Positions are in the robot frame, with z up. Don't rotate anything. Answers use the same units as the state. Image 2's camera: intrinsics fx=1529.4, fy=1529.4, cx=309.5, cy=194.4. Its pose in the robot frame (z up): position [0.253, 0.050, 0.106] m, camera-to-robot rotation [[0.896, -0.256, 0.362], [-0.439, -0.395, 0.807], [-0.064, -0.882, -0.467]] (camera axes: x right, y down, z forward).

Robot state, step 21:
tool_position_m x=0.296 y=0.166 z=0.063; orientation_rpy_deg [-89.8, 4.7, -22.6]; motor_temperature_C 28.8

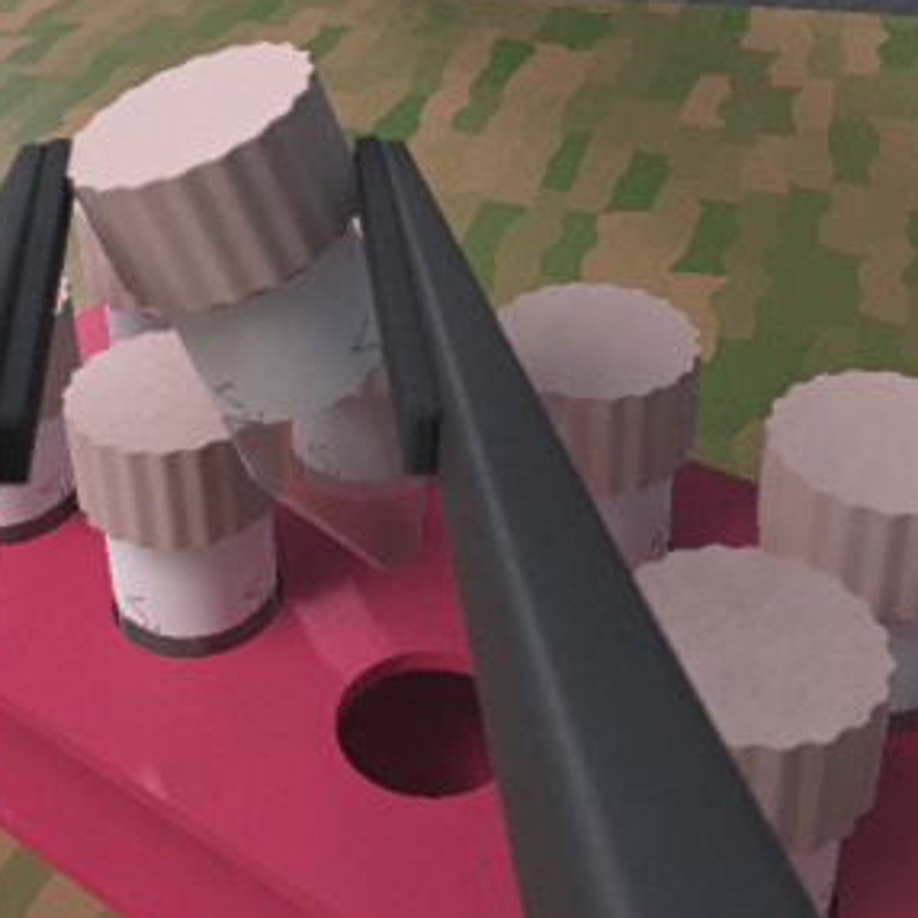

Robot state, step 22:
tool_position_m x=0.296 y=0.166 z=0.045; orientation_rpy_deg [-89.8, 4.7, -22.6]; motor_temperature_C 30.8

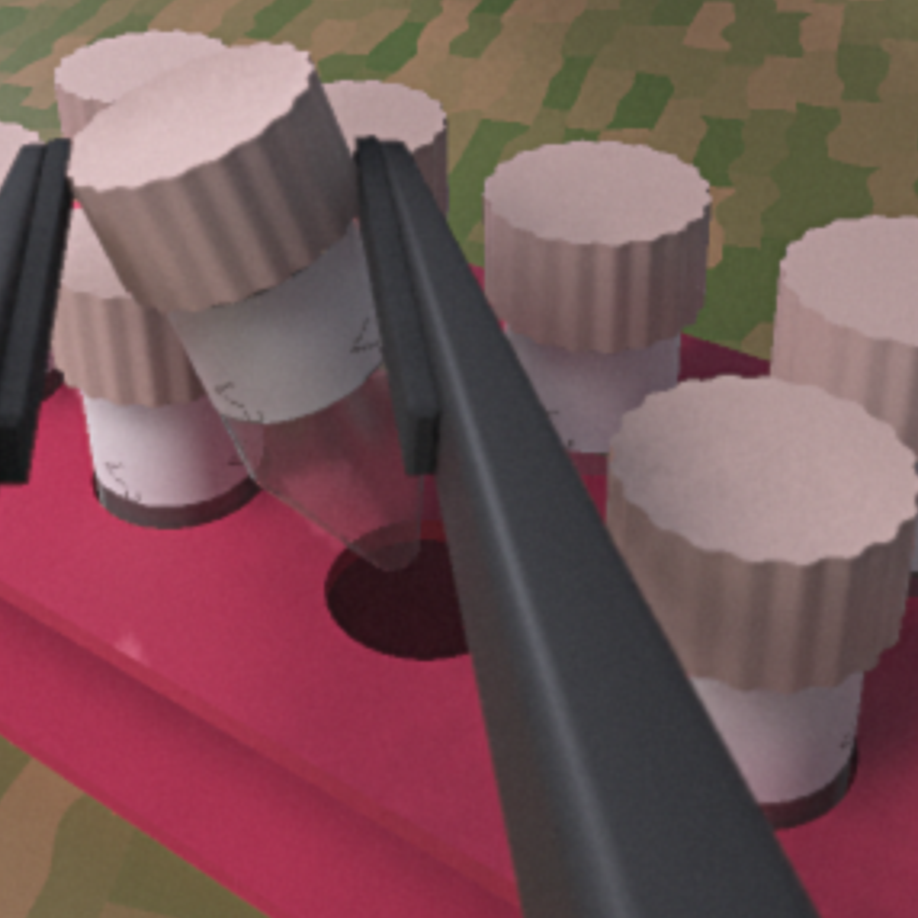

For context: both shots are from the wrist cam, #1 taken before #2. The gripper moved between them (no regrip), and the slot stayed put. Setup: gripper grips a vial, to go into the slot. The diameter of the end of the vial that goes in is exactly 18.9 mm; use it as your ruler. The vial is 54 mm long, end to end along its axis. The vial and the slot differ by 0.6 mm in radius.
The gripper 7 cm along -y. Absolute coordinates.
x=0.296 y=0.096 z=0.045
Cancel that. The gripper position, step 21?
x=0.296 y=0.166 z=0.063
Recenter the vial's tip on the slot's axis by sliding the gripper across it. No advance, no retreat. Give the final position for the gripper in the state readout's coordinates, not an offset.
x=0.297 y=0.161 z=0.045
